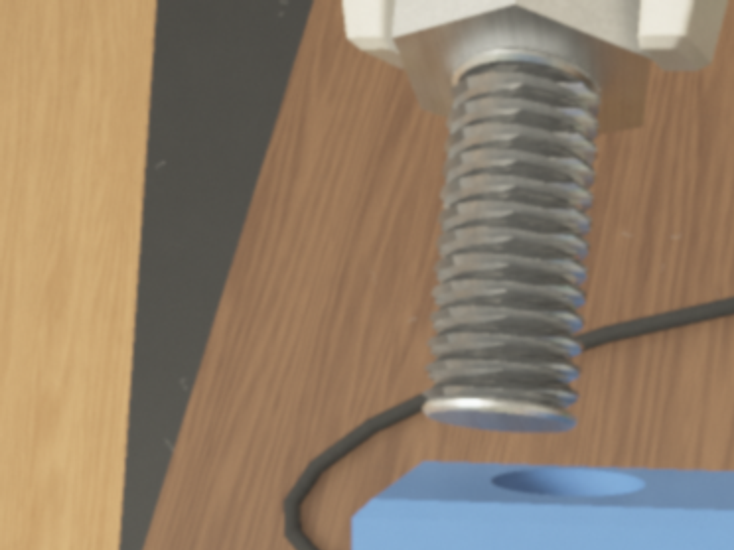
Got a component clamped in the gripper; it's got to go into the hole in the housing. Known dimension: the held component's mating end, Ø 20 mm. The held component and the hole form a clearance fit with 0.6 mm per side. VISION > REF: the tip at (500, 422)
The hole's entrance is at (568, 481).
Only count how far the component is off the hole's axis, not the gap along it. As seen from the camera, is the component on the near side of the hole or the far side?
near
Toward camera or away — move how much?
8.2 mm away from the camera.
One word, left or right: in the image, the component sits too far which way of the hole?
left
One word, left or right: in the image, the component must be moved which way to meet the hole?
right
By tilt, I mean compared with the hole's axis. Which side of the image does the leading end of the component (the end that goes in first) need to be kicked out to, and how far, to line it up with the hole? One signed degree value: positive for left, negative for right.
-3°
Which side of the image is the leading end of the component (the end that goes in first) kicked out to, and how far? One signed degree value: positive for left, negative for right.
3°
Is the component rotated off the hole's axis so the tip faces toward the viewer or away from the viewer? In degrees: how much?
14 degrees toward
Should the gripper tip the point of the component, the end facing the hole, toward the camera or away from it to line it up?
Away from it
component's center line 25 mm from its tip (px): (515, 230)
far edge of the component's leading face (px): (502, 431)
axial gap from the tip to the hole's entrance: 8.8 mm
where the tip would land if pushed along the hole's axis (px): (499, 491)
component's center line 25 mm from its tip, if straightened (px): (503, 218)
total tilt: 15 degrees
